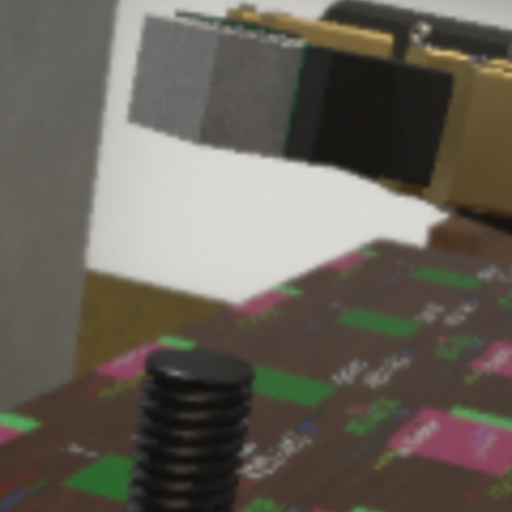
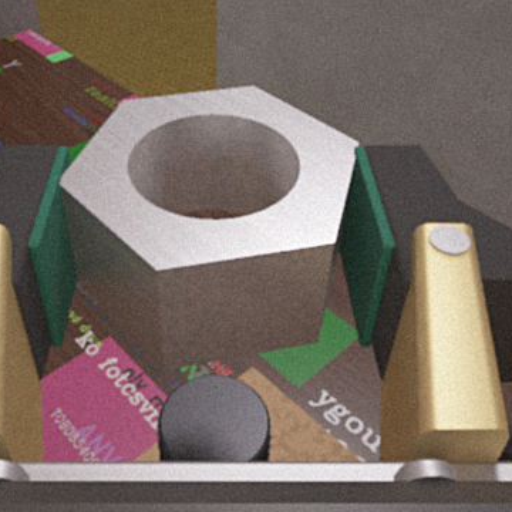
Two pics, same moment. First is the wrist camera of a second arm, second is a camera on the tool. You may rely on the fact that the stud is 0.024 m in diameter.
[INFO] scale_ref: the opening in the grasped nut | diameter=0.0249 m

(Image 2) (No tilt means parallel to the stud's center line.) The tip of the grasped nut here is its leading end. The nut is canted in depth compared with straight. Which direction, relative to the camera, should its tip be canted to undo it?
Toward the camera
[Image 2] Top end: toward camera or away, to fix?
away
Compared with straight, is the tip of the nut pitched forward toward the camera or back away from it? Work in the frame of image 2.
The tip is pitched back away from the camera.
